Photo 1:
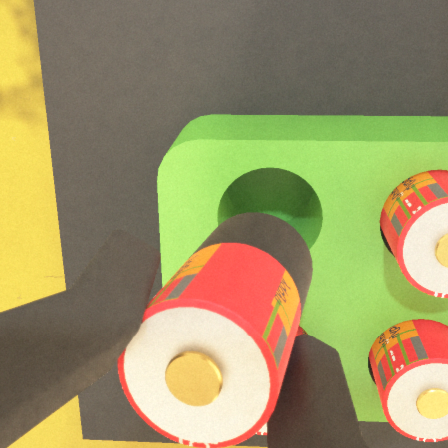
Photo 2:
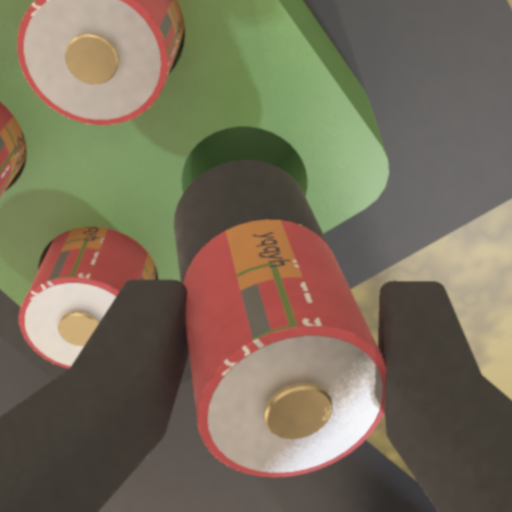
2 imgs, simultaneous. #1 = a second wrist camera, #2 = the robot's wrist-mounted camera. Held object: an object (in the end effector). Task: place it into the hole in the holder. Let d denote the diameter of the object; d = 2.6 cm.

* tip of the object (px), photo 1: (256,265)
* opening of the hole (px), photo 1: (269,218)
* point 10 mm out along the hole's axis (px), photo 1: (269,232)
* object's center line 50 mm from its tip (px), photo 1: (195,376)
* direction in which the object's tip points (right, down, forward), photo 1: [0.23, -0.25, 0.94]
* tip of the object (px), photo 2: (242,220)
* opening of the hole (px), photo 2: (244,183)
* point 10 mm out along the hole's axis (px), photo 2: (243,206)
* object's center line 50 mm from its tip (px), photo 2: (297,407)
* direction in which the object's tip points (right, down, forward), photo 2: [-0.22, -0.45, 0.87]
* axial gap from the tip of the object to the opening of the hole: 22 mm
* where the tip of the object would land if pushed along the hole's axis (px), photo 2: (245,166)
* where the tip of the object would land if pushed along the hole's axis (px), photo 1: (259,229)
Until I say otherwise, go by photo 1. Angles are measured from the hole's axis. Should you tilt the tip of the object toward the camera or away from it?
toward
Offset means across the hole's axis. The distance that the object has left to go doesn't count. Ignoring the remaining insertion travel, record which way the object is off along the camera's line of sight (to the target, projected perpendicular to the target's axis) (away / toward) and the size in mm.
Away, 3 mm
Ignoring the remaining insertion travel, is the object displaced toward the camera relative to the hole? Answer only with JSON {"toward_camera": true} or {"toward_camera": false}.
{"toward_camera": false}
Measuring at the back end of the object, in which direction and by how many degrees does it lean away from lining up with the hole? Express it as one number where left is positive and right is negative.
+10°
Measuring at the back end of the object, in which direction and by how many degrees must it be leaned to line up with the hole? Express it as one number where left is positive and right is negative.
-10°
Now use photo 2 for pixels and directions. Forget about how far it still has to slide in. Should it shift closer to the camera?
No
